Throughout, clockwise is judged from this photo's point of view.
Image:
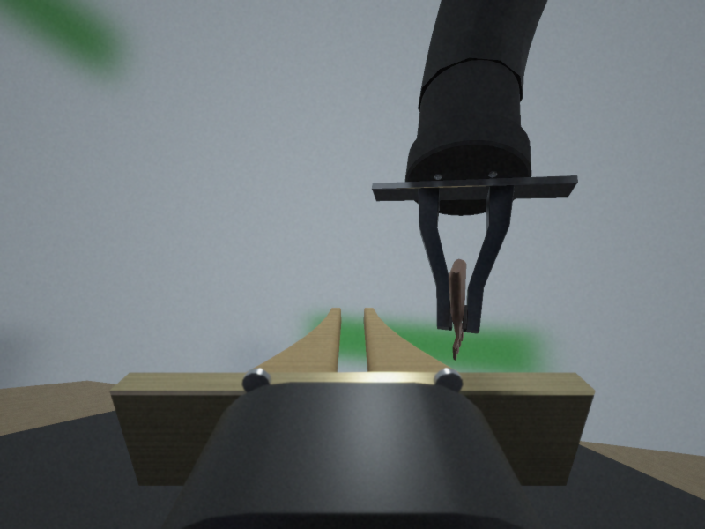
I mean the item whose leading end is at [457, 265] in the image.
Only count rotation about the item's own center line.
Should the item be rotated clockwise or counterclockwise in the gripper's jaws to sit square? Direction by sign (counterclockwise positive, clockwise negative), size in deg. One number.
15
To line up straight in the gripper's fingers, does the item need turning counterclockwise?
Yes
